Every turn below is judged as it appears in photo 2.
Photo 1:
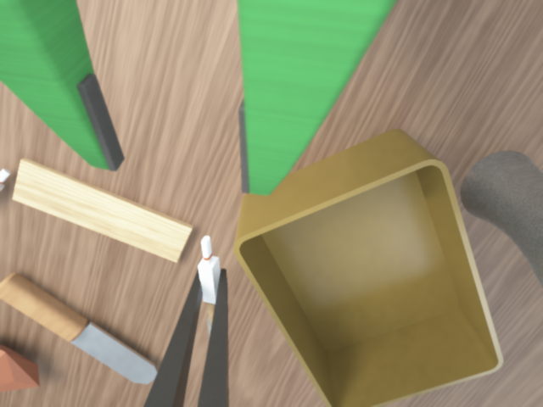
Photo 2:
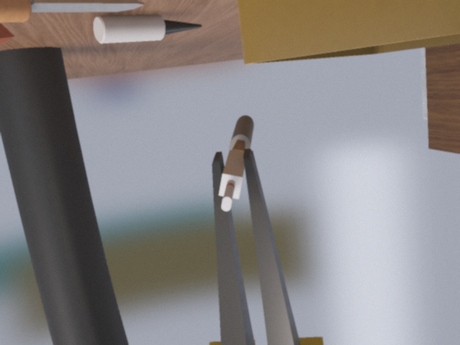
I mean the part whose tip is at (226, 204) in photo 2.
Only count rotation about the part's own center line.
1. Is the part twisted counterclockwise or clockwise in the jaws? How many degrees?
17 degrees clockwise

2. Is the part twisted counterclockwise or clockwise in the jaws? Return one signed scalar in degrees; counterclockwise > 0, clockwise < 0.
-17
